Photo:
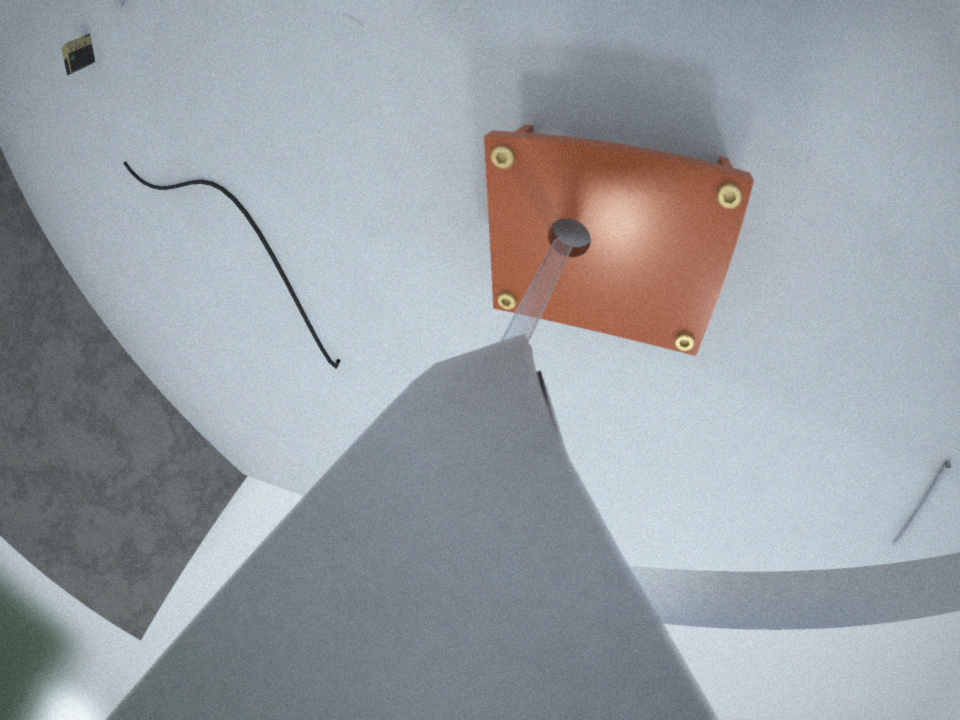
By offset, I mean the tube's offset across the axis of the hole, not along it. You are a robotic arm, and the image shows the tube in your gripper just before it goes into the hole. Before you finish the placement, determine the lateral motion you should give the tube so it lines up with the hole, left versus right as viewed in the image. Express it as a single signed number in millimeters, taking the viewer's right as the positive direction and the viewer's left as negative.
+0.8 mm
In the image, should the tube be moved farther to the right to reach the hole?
Yes
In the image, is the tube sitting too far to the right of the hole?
No
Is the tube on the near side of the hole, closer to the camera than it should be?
No
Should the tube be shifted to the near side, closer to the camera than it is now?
Yes
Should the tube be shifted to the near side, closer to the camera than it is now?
Yes
